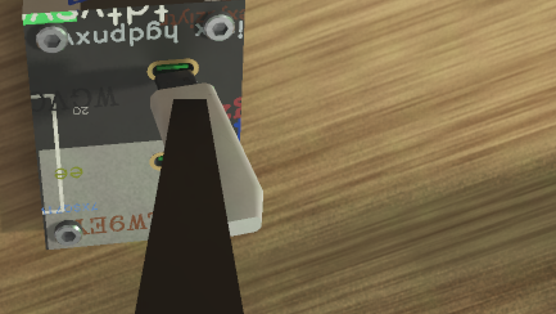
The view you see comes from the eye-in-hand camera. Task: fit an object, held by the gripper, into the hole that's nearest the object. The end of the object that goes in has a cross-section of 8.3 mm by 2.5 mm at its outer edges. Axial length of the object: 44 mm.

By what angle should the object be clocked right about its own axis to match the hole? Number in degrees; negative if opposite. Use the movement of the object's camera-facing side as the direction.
0.0

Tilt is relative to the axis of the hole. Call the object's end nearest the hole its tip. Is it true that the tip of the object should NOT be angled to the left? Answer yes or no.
yes

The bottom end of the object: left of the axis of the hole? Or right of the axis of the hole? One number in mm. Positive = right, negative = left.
0

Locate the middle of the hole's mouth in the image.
[173, 69]

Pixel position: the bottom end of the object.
[173, 76]

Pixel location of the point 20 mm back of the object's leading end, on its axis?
[198, 136]

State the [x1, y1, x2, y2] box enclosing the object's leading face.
[154, 69, 192, 83]

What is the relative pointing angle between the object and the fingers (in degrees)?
14.7

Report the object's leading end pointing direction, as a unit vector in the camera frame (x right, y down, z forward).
[-0.24, -0.44, 0.86]

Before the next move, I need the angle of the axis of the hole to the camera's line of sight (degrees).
35.8

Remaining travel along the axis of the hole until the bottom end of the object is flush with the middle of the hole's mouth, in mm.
2 mm

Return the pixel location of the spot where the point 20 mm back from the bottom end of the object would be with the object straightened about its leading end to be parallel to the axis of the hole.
[186, 138]
